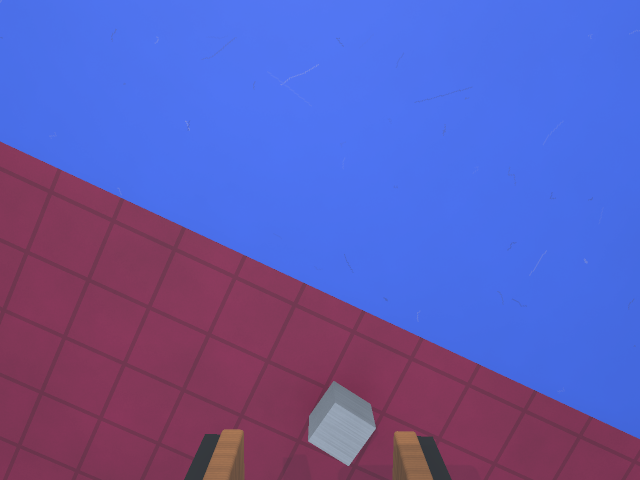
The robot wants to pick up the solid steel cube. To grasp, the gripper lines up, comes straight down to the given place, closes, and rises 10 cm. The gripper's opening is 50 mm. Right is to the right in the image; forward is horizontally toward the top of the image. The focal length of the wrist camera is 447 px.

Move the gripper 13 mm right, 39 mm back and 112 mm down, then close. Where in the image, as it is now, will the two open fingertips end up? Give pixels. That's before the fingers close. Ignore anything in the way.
[300, 403] and [384, 404]

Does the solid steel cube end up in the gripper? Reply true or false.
true

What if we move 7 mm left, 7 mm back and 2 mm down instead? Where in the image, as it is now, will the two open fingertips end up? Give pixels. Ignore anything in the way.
[225, 471] and [370, 472]

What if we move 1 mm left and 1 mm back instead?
[242, 460] and [390, 461]

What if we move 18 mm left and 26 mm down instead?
[210, 417] and [336, 418]

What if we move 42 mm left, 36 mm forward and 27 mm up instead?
[69, 392] and [256, 394]

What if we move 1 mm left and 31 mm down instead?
[255, 411] and [378, 412]

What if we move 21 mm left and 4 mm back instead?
[184, 469] and [331, 470]
